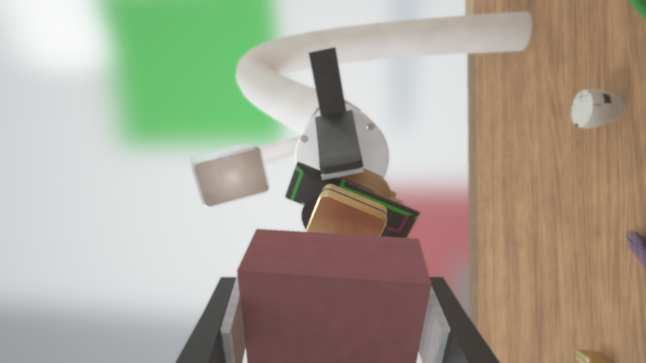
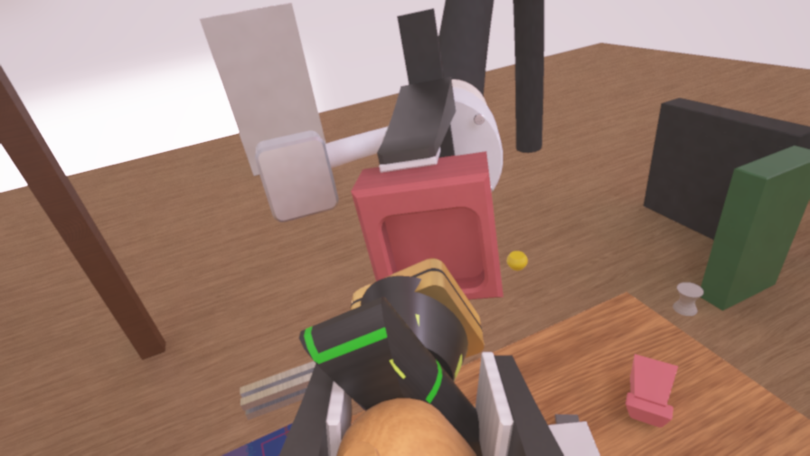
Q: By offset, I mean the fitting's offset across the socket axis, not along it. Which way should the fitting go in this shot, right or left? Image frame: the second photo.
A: It should go right.

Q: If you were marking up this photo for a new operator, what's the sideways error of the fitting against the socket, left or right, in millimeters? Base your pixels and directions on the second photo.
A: Left, 2.5 mm

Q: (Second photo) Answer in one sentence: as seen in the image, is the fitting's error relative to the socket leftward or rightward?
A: Its error is leftward.

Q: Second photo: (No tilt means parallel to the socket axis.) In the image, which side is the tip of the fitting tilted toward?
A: Left

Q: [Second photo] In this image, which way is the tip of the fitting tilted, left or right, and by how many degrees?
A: Left, 6.2 degrees

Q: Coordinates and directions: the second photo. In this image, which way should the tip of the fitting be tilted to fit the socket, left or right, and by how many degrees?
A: Right, 6.2 degrees

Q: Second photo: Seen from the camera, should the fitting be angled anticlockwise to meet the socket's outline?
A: No

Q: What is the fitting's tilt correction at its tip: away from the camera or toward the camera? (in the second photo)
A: The tip needs 4.3° away from the camera.

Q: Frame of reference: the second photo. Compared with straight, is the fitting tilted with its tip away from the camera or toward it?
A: It's tilted with its tip toward the camera.

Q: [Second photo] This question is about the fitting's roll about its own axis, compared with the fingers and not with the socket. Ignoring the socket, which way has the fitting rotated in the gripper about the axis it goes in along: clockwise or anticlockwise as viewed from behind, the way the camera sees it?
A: anticlockwise
